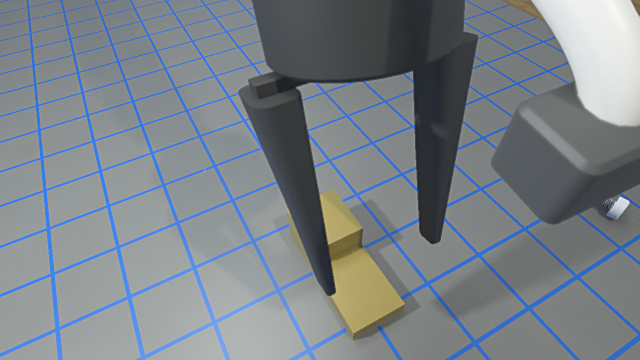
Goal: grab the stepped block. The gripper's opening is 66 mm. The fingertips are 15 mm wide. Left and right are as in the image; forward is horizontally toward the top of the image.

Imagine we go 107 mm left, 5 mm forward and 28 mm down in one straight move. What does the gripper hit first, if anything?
Nothing
